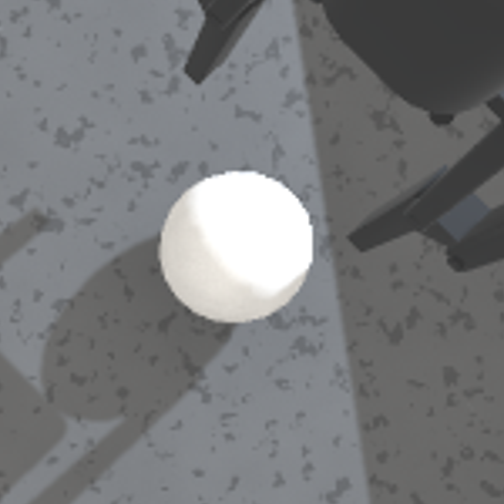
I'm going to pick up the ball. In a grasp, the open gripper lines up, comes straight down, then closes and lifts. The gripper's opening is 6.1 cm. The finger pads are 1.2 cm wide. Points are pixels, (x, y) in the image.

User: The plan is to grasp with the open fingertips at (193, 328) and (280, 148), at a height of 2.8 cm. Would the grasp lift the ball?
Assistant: Yes.
